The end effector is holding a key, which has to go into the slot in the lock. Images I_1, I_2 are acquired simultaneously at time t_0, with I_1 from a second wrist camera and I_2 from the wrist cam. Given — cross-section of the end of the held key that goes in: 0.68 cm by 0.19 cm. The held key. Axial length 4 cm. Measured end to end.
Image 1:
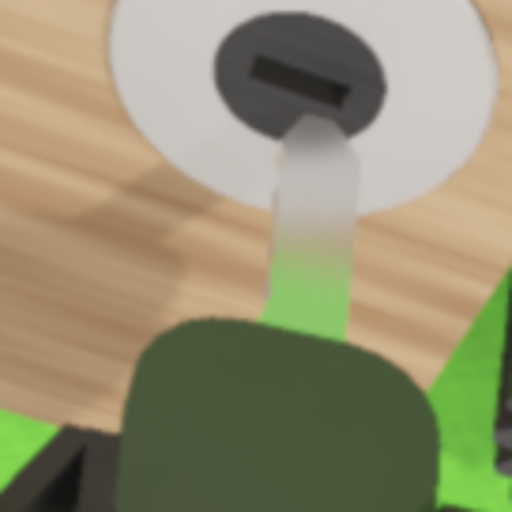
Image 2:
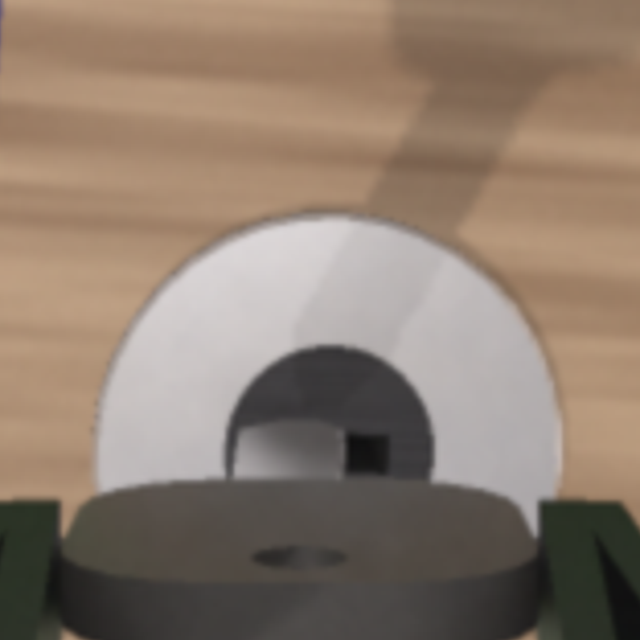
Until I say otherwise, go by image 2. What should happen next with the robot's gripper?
Swing the key's tail end 4° right, pivoting on its tip. Twist it 4° clockwise, as seen from its tail end. Move the key 2 mm right and 1 mm down in the image. Then guide it straight in.
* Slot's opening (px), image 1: (299, 81)
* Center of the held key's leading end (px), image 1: (316, 126)
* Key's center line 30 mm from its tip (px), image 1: (277, 475)
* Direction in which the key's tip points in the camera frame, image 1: [0.09, -0.84, 0.54]
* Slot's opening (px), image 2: (329, 452)
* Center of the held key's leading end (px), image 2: (299, 437)
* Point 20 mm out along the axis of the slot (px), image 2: (364, 531)
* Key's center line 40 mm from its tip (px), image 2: (299, 620)
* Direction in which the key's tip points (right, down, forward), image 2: [0.00, 0.09, 1.00]
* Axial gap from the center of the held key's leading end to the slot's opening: 2 mm
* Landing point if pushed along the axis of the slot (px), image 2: (296, 429)
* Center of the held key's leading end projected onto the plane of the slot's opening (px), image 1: (321, 102)
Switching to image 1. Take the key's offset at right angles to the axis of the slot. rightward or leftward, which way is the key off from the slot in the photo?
rightward
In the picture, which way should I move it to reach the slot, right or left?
left
